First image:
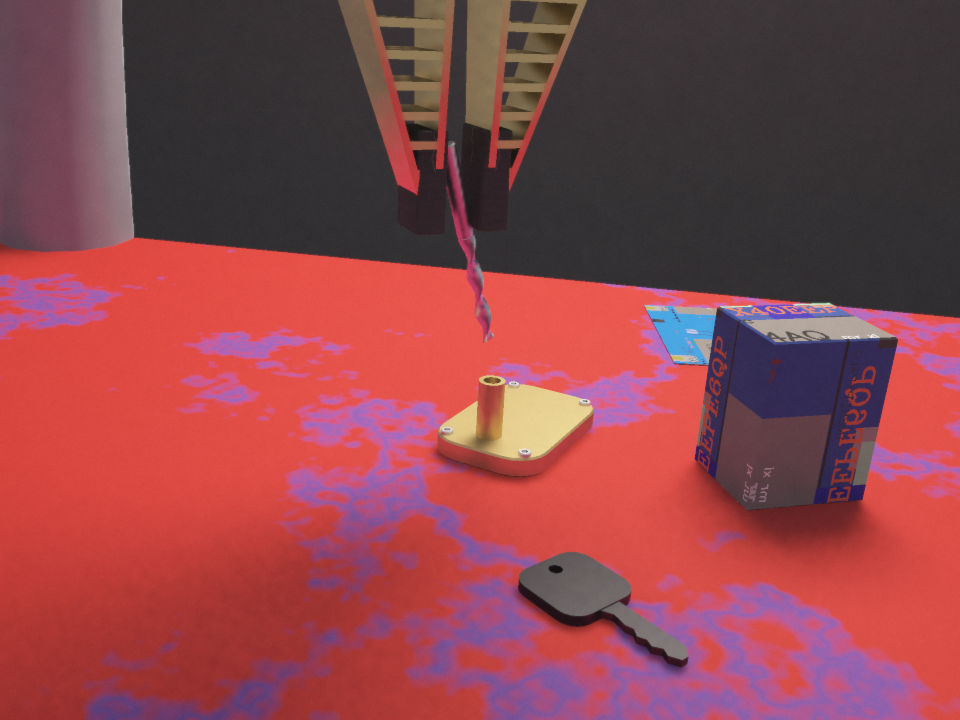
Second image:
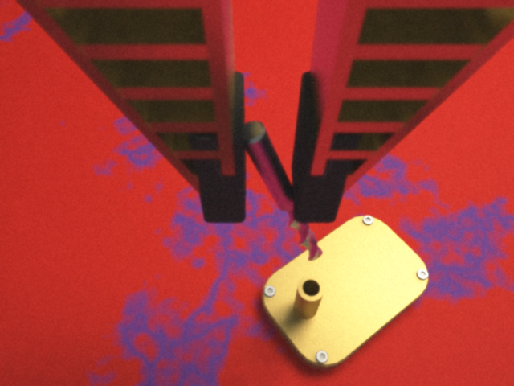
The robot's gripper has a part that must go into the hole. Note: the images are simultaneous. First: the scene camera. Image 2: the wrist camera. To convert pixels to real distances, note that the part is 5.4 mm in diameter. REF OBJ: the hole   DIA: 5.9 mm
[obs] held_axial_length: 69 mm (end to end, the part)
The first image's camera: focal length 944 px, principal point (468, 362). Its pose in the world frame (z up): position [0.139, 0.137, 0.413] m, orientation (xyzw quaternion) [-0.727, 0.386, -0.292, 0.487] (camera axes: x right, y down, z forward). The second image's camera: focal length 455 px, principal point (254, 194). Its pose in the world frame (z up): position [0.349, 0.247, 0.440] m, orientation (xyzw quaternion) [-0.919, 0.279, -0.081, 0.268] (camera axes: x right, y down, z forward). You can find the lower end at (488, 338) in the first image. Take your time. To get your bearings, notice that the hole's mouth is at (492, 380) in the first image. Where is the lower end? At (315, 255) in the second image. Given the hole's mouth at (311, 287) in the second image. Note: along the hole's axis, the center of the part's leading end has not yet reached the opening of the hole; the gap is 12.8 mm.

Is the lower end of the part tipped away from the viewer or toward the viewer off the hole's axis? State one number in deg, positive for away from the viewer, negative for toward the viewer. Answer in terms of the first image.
+11.0
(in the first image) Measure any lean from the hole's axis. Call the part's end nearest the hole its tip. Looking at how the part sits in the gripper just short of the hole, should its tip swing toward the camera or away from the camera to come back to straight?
Its tip should swing 11.0° toward the camera.
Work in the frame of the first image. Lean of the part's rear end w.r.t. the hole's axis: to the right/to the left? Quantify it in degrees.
13.4 deg left
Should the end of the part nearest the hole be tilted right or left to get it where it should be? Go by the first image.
left
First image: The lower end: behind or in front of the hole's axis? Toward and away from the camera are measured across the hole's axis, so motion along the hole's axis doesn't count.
Behind
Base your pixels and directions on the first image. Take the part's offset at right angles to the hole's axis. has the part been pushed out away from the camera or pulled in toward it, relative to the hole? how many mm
pushed out away from the camera, 5.2 mm
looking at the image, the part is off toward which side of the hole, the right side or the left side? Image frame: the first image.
the left side
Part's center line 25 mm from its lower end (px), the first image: (473, 272)
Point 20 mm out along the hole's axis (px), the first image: (495, 323)
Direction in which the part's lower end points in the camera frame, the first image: [0.19, 0.84, 0.51]
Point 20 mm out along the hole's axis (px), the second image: (318, 263)
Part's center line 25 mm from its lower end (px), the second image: (298, 223)
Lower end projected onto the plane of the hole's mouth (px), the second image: (311, 271)
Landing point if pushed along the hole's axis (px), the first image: (485, 374)
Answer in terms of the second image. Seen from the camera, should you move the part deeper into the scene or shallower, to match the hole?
Shallower
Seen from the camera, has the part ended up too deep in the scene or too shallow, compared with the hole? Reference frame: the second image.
Too deep
